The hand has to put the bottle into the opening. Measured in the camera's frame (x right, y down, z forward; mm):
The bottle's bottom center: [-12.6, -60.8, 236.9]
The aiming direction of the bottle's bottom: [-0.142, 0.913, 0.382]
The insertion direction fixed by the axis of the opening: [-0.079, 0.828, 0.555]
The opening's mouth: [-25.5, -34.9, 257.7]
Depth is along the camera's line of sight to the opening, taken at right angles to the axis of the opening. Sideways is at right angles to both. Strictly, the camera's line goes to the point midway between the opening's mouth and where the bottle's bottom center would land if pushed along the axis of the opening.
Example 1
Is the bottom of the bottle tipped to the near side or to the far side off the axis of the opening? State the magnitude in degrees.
11 deg to the near side

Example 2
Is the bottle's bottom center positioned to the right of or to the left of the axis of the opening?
right

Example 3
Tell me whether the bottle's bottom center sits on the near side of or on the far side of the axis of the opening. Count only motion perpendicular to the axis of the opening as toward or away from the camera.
near side

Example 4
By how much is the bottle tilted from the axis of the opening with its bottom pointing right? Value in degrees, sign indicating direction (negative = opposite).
-4
